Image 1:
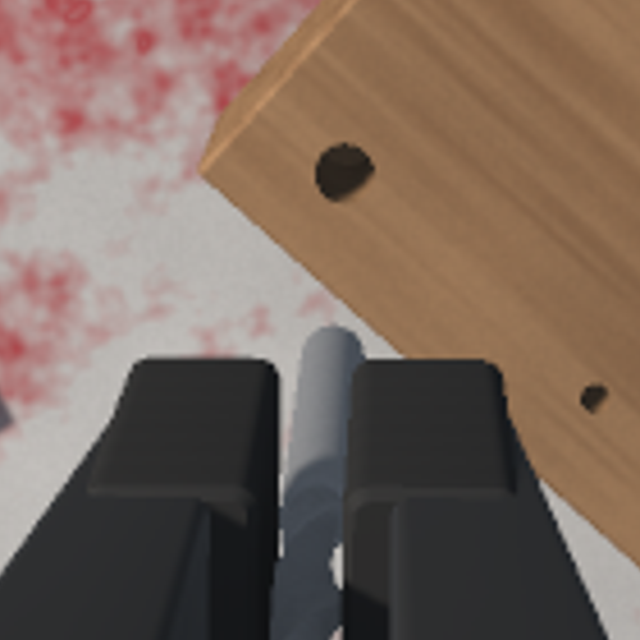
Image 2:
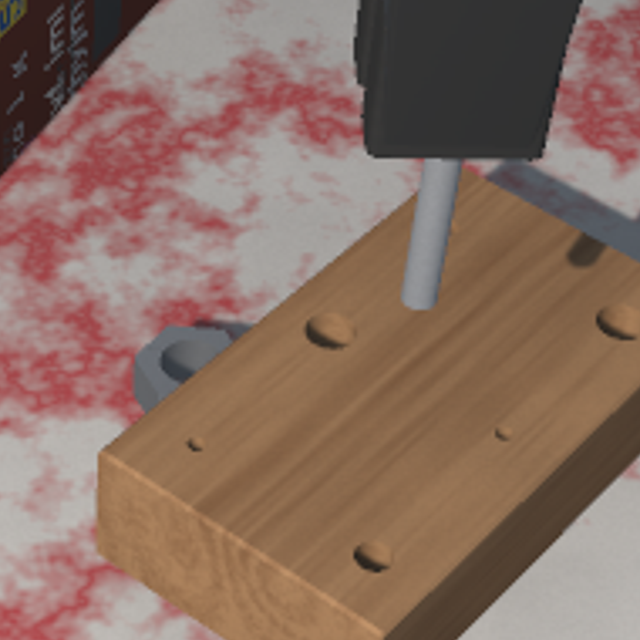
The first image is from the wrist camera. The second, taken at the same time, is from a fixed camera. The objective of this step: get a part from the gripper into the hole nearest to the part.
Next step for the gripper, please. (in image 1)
Move the part 1 mm left. Then slide it straight in.
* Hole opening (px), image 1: (344, 173)
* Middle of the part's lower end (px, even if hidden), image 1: (333, 354)
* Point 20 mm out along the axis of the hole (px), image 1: (337, 237)
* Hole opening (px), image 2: (374, 556)
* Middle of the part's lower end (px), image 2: (418, 300)
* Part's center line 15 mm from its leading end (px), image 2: (435, 204)
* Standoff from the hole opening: 47 mm
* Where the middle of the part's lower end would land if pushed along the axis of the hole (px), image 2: (374, 553)
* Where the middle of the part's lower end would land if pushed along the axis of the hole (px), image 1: (350, 173)

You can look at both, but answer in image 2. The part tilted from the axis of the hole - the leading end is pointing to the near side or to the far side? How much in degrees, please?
0.0 deg

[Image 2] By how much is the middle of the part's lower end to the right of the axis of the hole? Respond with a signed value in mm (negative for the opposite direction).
0

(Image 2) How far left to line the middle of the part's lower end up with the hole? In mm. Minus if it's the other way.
0
